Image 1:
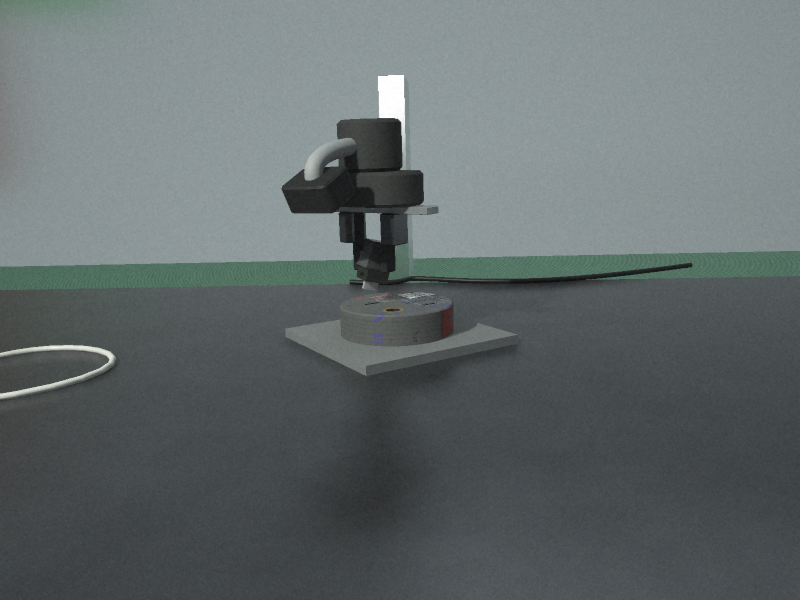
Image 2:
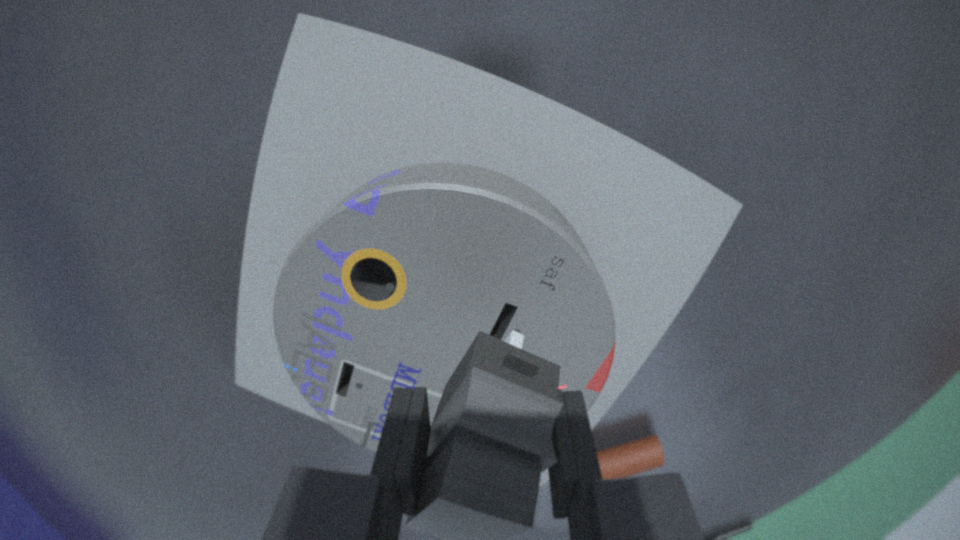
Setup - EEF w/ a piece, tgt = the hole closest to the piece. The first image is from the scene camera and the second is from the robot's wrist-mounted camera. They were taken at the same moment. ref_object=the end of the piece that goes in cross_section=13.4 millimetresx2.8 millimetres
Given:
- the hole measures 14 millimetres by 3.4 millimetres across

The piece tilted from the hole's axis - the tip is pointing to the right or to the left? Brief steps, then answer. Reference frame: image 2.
Tip at (505, 349)
30 mm back along its center line: (477, 468)
If it were straight, that would be at (509, 454)
The difference has a component of 32.6 px to the left
At about 5.81 px/mm, that's 32.6 / 5.81 = 5.6 mm
Its rear end leans asin(5.6 / 30) = 11° that way, so its tip points to the right
Answer: Right
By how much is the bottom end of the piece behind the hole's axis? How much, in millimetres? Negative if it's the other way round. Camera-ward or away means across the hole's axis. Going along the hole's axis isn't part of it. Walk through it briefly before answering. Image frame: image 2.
Image 2: tip at (505, 349), hole at (500, 326)
Image 1: tip at (369, 289), hole at (372, 303)
Let g be the gap along the axis, d the offset away from image 2's camera, and s the offset to the right in image 2
s ≈ 1.0 mm
In image 2 it looks 5.1 mm out along the axis: 0.55 g + 0.84 d - 0.01 s = 5.1
In image 1 it looks 11.8 mm out along the axis: 0.98 g + 0.17 d + 0.12 s = 11.8
Solving: g = 12.3 mm, d = -1.9 mm
Answer: -1.9
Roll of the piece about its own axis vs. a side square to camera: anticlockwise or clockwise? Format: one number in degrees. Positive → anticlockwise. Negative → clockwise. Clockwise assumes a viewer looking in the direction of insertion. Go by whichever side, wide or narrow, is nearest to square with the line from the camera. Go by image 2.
-16
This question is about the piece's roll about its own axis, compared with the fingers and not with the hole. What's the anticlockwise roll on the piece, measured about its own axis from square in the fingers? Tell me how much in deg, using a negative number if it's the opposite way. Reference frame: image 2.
-23
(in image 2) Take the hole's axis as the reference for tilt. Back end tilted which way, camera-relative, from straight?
Away from the camera.
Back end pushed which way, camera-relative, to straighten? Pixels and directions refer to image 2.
Toward the camera.
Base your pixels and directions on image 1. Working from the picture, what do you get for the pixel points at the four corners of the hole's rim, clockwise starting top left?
(364, 304), (378, 302), (380, 302), (366, 304)
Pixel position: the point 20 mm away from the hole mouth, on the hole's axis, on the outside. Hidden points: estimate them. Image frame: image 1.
(371, 280)
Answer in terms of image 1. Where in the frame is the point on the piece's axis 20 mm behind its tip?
(374, 266)
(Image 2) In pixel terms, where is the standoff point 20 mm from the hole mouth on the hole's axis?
(501, 378)
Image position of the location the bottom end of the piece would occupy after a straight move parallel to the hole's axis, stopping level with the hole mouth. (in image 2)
(504, 320)
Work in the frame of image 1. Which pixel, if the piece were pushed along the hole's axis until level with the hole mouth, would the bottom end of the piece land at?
(370, 303)
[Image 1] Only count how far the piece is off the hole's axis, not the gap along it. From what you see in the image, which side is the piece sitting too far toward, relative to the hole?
The left
